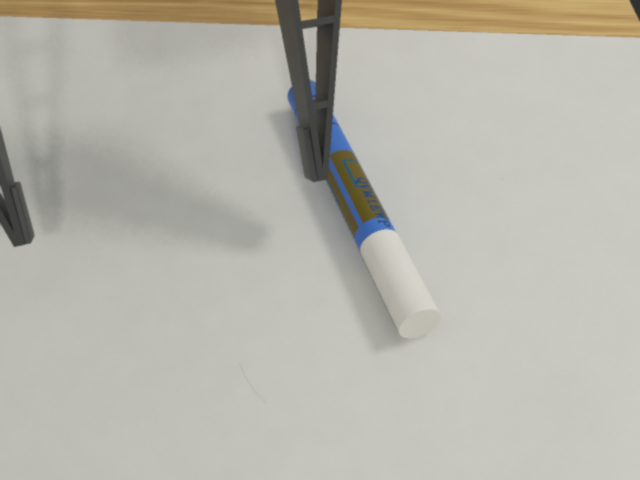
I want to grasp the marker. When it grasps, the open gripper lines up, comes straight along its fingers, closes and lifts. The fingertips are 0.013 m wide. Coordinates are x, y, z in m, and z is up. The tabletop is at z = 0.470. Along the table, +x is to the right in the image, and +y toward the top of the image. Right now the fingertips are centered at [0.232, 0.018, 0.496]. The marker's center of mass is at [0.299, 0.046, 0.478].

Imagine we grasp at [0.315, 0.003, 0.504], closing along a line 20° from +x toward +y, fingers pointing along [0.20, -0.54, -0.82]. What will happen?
The fingers miss it, and close on air.
